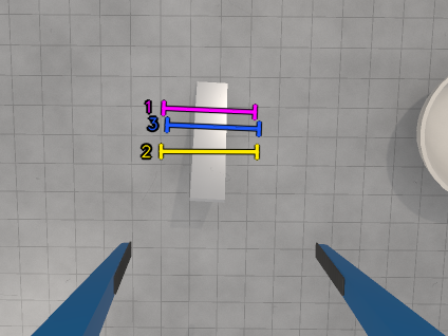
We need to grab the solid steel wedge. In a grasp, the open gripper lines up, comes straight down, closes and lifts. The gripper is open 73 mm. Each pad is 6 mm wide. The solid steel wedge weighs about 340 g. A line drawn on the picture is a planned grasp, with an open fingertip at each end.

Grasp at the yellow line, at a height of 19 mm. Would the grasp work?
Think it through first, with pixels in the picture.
Open fingertips: (161, 151) and (257, 151)
Way in: clear.
The fingers overlap it by 8 mm from their tips.
Width at the pads: 24 mm
Once gripped, the pads press on it head-on.
Weight: about 340 g
Center of mass: (208, 151), 1 mm horizontally from the middle of where it's gripped
The pads can hold that.
Answer: Yes
